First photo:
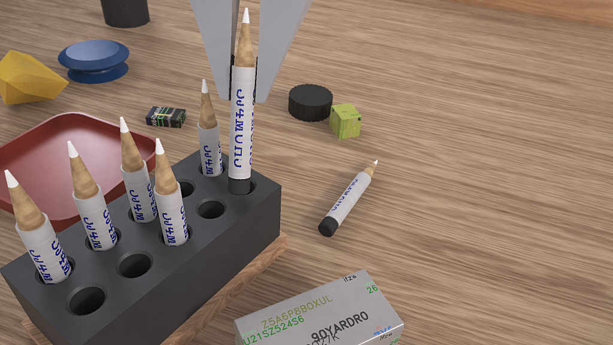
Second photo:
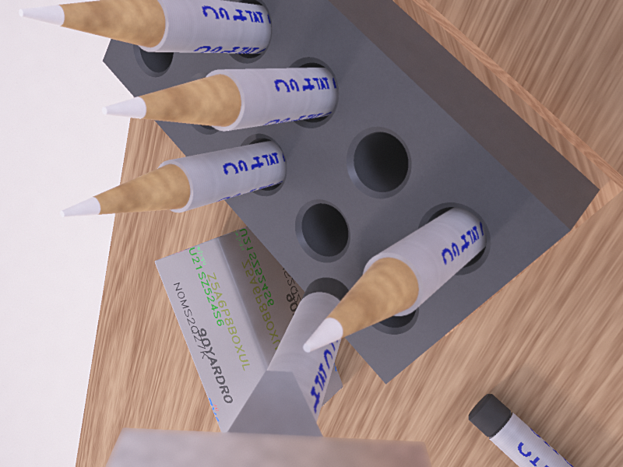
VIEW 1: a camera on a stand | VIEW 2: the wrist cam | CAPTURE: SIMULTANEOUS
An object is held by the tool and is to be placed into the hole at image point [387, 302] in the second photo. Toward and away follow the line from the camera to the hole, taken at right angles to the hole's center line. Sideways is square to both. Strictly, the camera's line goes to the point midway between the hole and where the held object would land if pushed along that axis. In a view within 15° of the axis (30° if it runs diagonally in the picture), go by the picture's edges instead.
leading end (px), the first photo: x=238, y=191
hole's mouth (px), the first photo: x=242, y=185
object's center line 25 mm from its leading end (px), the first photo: x=240, y=152
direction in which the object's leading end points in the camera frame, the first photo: [-0.09, 0.95, 0.31]
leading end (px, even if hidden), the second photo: x=328, y=297
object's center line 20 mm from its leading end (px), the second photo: x=314, y=333
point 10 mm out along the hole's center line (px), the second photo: x=370, y=316
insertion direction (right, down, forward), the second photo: [0.55, -0.25, 0.80]
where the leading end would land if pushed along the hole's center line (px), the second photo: x=341, y=289
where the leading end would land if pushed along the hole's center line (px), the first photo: x=239, y=200
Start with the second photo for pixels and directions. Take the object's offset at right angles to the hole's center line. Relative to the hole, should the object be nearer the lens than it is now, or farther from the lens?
Nearer
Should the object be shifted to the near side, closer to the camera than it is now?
Yes
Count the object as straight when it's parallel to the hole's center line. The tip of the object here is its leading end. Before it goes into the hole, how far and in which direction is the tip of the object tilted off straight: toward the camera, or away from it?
15° away from the camera
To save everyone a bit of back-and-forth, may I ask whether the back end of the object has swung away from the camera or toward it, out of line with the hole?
Toward
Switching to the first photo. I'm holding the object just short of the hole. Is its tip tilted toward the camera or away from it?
Toward the camera.
